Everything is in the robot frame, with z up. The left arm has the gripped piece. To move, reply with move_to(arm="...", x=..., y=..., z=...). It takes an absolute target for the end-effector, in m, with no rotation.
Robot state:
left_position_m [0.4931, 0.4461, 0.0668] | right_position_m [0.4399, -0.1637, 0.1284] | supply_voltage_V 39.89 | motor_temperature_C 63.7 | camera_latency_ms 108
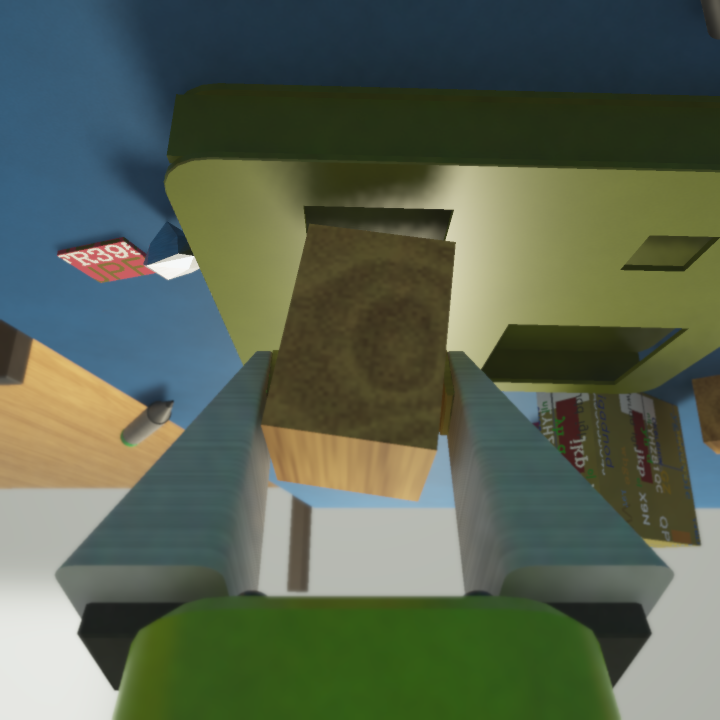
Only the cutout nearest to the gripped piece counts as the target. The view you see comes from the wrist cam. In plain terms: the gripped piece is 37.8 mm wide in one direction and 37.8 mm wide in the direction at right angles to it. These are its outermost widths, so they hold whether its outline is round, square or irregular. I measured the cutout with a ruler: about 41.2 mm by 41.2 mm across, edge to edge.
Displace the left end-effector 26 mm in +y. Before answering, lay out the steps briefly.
Now at [0.4931, 0.4461, 0.0668]
Move by [0.0000, 0.0260, 0.0000]
x: 0.4931 + 0.0000 = 0.4931
y: 0.4461 + 0.0260 = 0.4721
z: 0.0668 + 0.0000 = 0.0668
Answer: move_to(arm="left", x=0.4931, y=0.4721, z=0.0668)

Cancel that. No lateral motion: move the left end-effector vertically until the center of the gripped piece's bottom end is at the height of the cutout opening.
move_to(arm="left", x=0.4931, y=0.4461, z=0.0521)
